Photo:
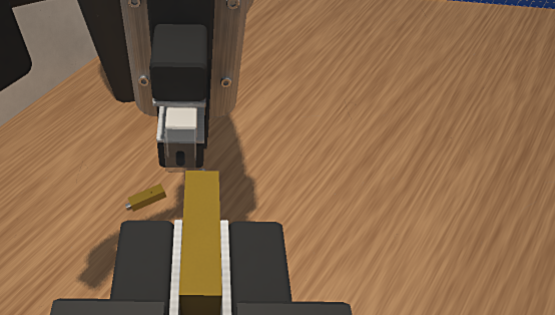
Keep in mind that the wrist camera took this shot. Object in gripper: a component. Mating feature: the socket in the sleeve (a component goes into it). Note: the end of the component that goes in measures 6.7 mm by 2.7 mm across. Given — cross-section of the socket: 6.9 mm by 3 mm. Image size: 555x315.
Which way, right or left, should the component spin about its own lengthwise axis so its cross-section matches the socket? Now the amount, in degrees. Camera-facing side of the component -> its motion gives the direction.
1° right

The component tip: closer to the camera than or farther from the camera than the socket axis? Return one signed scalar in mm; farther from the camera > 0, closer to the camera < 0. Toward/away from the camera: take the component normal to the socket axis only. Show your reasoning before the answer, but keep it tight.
Tip at (202, 176), socket at (180, 158)
Gap along the axis ≈ 10.0 mm
Pushed straight in, it lands at (202, 152)
Its miss has a component of 6.8 px closer to the camera
Scale that way ≈ 2.25 px/mm
Offset = 6.8 / 2.25 = 3.0 mm
Answer: -3.0

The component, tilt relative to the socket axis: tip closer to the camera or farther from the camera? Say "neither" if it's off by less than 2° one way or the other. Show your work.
If it were straight, the component would be seen about 48° from end-on
It's seen about 42° from end-on
Its rear end leans 48 - 42 = 6° closer to the camera, so its tip points farther from the camera
Answer: farther

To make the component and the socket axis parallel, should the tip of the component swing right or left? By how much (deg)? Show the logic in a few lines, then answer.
Tip at (202, 176)
30 mm back along its center line: (201, 257)
If it were straight, that would be at (201, 263)
The difference has a component of 0.8 px left
At about 3.89 px/mm, that's 0.8 / 3.89 = 0.2 mm
Its rear end leans asin(0.2 / 30) = 0° that way
Answer: 0°

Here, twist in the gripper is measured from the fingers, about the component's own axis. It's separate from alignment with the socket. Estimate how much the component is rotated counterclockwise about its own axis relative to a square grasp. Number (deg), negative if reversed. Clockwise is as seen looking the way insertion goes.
0

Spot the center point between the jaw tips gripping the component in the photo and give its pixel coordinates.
(201, 237)
